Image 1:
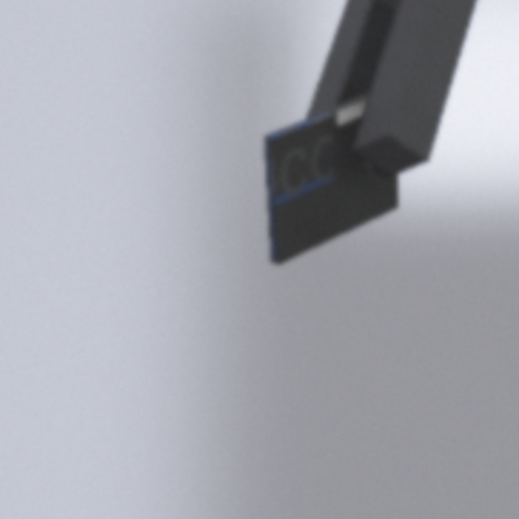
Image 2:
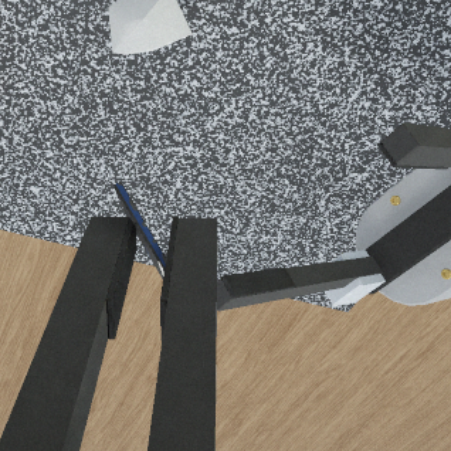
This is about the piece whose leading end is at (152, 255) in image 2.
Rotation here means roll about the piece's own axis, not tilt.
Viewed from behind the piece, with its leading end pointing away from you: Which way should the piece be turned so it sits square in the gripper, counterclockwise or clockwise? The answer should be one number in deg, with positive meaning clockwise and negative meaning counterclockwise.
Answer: 32

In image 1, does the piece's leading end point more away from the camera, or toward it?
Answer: Toward

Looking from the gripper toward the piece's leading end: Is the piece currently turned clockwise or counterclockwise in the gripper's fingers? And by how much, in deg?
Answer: Counterclockwise, 32°

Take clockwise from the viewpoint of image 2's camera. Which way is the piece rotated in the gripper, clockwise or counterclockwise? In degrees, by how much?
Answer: Counterclockwise, 32°
